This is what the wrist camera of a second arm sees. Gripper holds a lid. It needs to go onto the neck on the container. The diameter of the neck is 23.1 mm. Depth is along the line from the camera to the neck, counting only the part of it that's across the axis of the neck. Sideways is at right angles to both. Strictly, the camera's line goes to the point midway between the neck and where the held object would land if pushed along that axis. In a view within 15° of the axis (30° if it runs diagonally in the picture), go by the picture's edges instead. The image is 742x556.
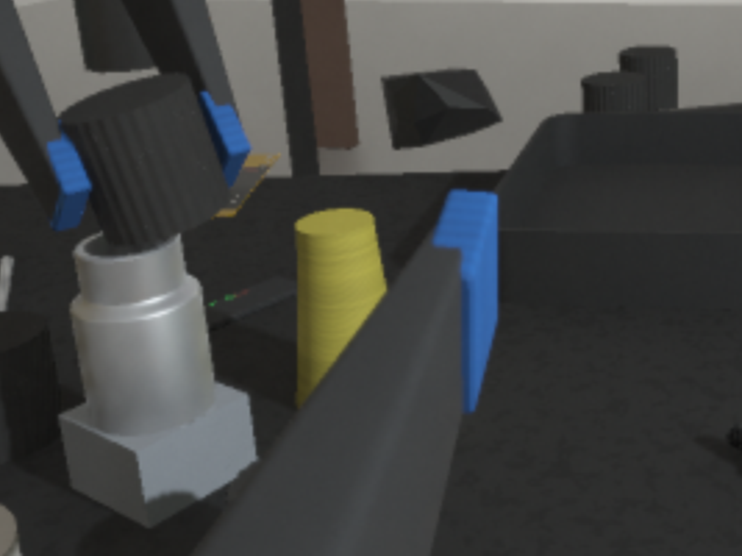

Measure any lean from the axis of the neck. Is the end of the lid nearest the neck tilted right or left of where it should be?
right
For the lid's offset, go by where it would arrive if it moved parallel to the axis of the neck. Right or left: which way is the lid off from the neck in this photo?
It's off to the right.
